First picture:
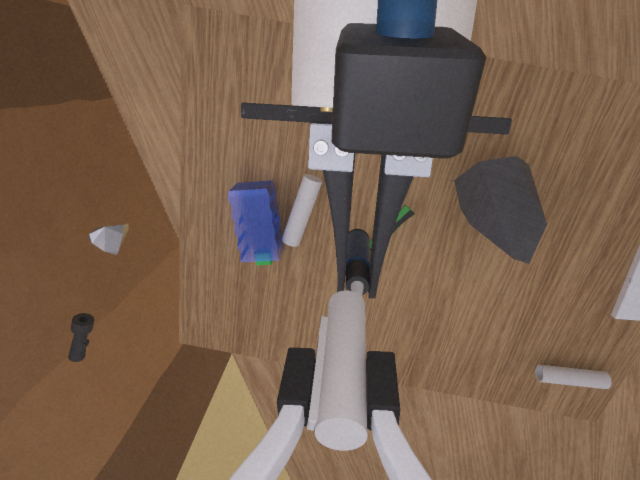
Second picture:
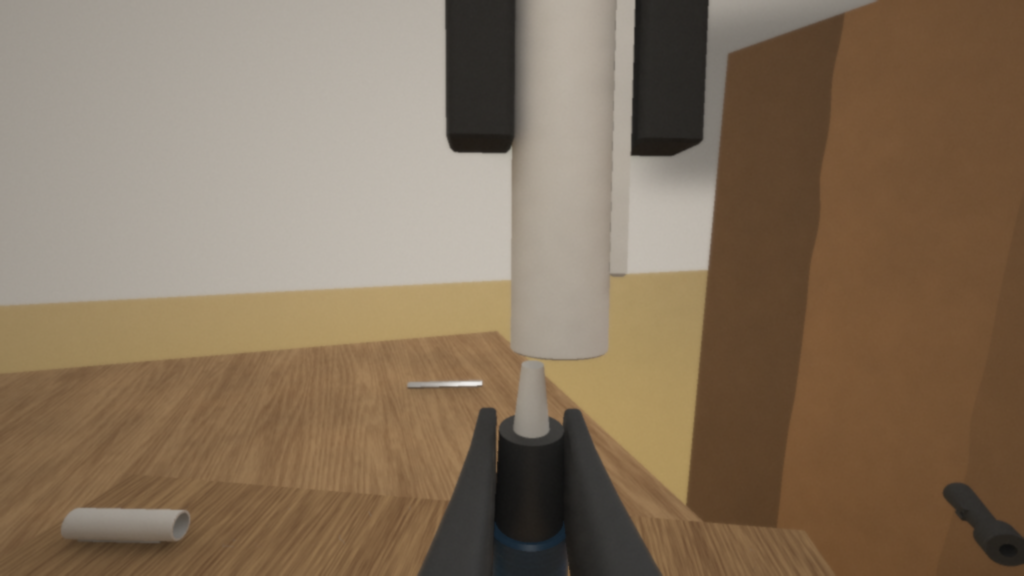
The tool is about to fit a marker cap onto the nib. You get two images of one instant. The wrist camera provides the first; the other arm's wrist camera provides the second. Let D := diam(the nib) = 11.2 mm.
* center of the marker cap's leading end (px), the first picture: (346, 304)
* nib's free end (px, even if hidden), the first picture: (357, 299)
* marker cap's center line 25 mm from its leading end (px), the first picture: (344, 350)
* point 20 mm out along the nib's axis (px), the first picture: (357, 328)
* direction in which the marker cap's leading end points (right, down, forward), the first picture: [0.09, -0.50, 0.86]
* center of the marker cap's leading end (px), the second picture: (558, 349)
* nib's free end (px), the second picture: (532, 364)
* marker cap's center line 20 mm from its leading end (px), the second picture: (560, 217)
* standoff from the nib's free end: 1.7 mm
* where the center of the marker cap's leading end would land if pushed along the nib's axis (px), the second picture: (558, 359)
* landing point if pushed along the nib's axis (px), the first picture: (346, 302)
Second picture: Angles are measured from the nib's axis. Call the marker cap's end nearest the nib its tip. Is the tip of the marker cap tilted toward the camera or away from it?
toward
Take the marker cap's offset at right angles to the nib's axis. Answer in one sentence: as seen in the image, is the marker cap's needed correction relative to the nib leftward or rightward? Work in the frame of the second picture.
Its needed correction is leftward.
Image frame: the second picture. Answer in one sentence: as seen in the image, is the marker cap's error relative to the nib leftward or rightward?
Its error is rightward.
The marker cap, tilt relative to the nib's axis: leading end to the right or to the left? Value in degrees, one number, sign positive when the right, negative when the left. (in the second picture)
+1
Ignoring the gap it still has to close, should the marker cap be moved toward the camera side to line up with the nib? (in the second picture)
Yes
